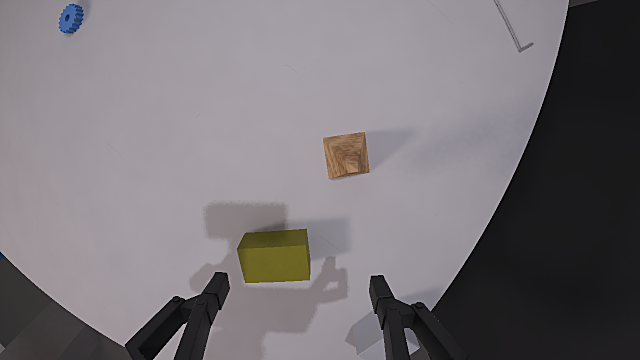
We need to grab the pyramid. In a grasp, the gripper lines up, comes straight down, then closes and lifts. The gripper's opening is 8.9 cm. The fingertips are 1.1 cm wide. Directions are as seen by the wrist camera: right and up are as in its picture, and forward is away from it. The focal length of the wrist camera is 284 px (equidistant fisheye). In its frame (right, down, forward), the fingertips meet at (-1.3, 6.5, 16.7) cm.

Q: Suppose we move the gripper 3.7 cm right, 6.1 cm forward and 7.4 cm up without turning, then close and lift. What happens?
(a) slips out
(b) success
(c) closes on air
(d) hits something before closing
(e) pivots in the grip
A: b

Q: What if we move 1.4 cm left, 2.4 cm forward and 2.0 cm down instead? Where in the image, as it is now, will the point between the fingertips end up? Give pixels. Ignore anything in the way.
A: (282, 297)

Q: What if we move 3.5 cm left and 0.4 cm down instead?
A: (243, 287)

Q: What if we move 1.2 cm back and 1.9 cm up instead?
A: (296, 260)

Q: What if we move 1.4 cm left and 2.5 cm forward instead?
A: (280, 271)

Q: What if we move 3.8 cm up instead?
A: (297, 224)

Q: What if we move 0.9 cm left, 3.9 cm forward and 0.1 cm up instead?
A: (290, 264)

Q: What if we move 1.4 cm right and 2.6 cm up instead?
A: (321, 245)

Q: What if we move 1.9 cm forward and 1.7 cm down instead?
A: (300, 297)
